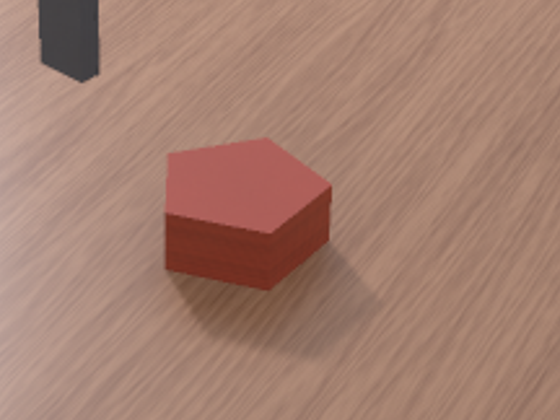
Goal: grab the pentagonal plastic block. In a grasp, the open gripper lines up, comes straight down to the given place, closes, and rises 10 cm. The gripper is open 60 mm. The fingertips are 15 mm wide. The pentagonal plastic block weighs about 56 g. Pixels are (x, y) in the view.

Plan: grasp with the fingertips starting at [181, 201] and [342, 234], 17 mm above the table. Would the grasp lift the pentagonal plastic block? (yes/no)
no
